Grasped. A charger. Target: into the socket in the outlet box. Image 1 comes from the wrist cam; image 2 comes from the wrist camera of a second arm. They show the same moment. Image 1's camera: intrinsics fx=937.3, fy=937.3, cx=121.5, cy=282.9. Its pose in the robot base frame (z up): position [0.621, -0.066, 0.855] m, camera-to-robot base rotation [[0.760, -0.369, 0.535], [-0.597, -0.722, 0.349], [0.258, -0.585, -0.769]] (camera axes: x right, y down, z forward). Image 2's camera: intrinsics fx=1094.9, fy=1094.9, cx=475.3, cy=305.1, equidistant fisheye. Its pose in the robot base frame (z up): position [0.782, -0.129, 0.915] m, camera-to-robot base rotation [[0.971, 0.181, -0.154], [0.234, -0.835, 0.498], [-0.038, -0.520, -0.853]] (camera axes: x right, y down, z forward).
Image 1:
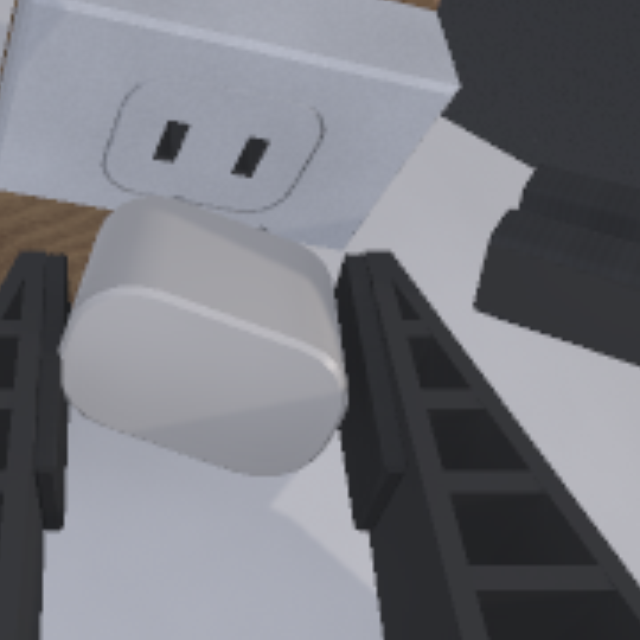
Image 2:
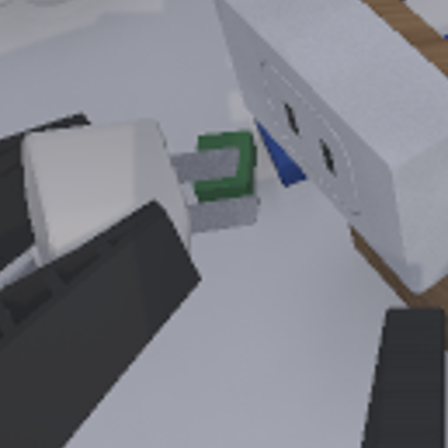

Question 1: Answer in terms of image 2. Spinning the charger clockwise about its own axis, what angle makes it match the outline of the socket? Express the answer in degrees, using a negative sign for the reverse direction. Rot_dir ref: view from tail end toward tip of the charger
-2
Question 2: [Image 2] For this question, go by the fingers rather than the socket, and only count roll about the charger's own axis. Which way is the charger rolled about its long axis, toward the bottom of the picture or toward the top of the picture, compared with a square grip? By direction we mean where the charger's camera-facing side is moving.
Down
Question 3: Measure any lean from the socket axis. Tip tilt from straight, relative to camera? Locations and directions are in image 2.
8° away from the camera.
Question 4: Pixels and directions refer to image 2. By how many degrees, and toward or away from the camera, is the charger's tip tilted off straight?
8 degrees, away from the camera.
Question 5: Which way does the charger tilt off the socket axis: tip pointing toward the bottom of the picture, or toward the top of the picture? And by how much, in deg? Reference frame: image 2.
23° down
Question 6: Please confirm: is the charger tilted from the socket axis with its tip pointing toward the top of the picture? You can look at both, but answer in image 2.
No
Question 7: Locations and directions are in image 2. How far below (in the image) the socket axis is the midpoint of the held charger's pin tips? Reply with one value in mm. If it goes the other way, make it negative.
+1.3
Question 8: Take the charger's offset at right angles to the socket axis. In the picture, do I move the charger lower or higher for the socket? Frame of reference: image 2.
Move it higher in the picture.
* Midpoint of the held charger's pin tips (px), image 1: x=214, y=229
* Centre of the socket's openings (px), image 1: x=211, y=149
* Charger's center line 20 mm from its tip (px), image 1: x=207, y=298
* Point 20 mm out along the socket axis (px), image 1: x=219, y=251
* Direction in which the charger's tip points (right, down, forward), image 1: [0.13, -0.49, 0.86]
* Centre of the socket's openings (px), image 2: x=309, y=138
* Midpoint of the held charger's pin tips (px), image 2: x=247, y=185
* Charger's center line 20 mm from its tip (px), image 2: x=143, y=199
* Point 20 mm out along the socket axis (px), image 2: x=219, y=194
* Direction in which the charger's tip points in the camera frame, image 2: [0.87, -0.17, 0.47]
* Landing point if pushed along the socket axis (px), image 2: x=311, y=145
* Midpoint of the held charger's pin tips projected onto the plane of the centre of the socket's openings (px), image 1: x=208, y=158
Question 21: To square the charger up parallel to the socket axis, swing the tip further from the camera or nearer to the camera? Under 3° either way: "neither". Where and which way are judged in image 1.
Nearer
